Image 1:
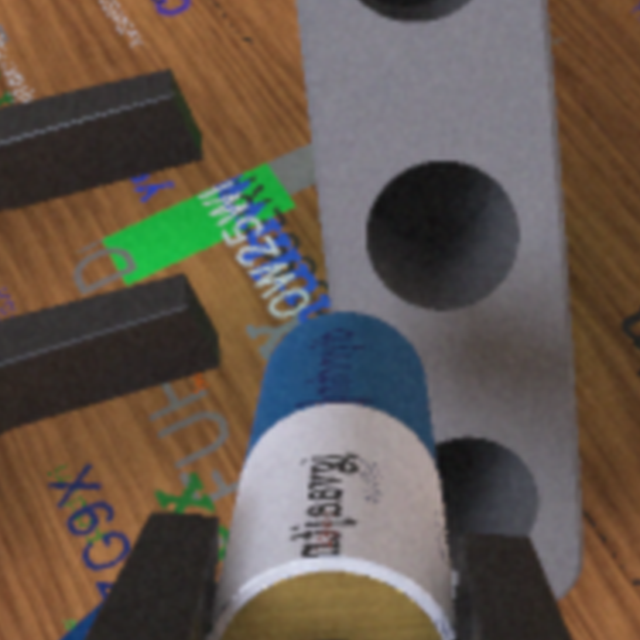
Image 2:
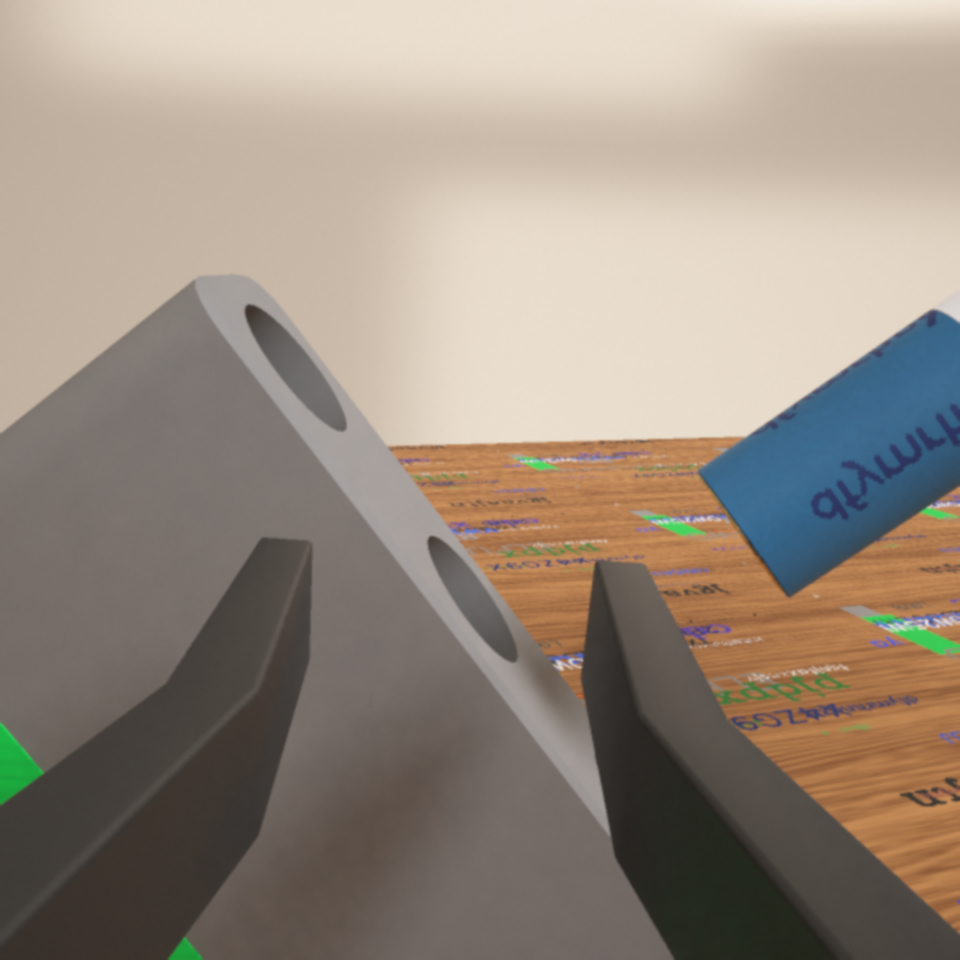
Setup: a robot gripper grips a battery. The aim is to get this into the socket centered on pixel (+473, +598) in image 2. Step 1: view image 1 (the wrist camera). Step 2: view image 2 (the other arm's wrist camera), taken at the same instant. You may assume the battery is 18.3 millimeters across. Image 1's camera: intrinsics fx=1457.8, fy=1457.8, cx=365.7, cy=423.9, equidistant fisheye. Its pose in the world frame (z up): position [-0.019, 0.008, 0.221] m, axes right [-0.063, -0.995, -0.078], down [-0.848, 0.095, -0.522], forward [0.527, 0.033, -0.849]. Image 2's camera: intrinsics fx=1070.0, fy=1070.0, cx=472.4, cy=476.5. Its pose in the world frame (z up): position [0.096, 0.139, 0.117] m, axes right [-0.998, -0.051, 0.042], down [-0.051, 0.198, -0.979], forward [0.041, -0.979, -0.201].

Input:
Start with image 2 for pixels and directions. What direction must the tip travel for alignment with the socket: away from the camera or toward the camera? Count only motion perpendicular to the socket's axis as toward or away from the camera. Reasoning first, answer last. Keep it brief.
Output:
Image 2: tip at [740, 534], socket at [473, 598]
Image 1: tip at [344, 390], socket at [442, 236]
Let g be the gap along the axis, d the offset away from image 2's camera, and s the offset downward in image 2
s ≈ 12.3 mm
In image 2 it looks 30.2 mm out along the axis: 0.98 g + 0.22 d - 0.01 s = 30.2
In image 1 it looks -14.7 mm across the axis (right is positive): 0.91 d - 0.41 s = -14.7
Solving: g = 33.3 mm, d = -10.6 mm
Answer: away
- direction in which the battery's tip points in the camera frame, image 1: [0.00, -0.33, 0.94]
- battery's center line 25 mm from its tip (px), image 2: [924, 411]
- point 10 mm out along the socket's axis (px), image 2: [533, 556]
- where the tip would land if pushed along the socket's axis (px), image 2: [511, 689]
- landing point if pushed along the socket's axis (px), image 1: [347, 312]

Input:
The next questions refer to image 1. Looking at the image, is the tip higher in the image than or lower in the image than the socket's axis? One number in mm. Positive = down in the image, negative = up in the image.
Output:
10.4
